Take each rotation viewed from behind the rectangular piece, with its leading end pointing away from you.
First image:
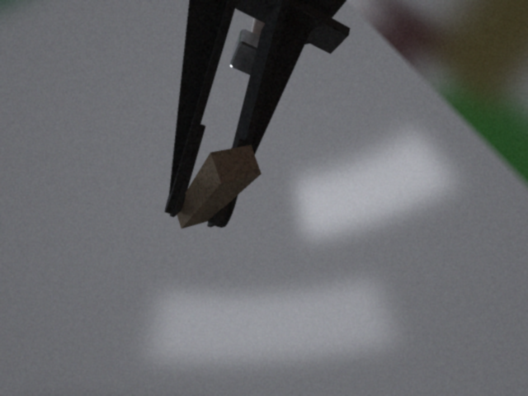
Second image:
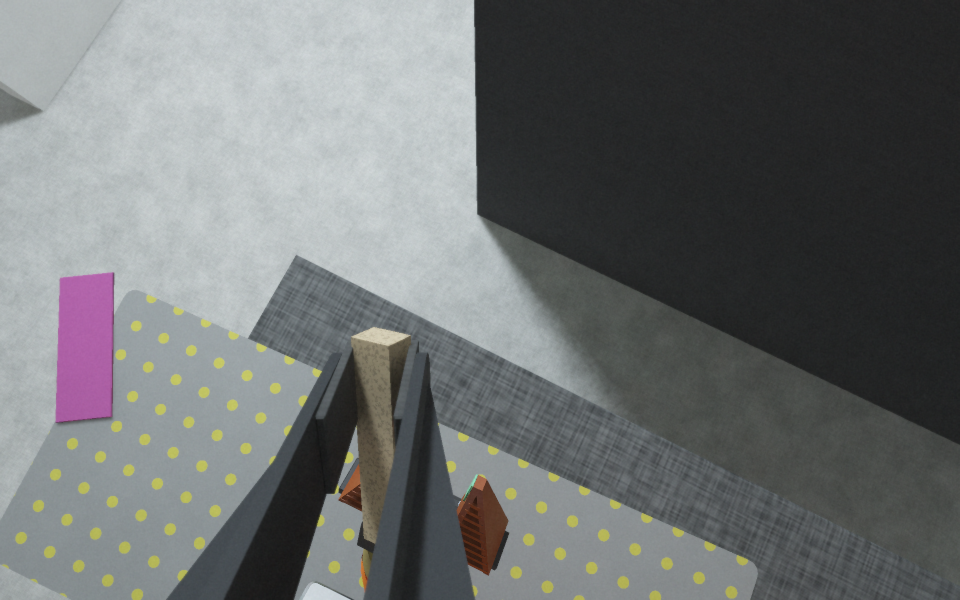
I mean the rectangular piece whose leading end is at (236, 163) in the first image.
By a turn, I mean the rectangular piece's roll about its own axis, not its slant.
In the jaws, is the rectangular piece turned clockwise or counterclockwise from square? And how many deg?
31 degrees clockwise

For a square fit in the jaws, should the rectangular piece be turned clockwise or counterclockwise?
counterclockwise
